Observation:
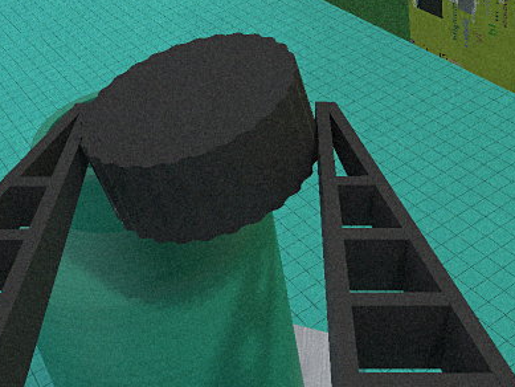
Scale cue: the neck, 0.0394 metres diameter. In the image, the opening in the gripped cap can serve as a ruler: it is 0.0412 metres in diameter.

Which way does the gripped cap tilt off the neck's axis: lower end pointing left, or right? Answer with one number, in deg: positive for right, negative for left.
8
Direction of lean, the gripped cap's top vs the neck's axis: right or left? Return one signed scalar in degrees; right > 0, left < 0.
-8
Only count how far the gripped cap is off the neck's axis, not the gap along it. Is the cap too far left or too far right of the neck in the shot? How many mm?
Right, 20.1 mm
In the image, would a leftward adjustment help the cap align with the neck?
Yes
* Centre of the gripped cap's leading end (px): [215, 165]
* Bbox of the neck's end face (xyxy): [32, 84, 187, 175]
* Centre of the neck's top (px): [110, 126]
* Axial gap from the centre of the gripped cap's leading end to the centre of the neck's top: 4.9 mm
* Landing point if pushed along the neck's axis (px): [219, 184]
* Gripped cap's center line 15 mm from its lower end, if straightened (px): [202, 105]
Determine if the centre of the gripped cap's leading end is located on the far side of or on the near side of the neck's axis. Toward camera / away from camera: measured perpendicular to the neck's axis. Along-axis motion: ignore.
Near side
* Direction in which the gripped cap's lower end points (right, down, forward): [0.28, 0.82, 0.50]
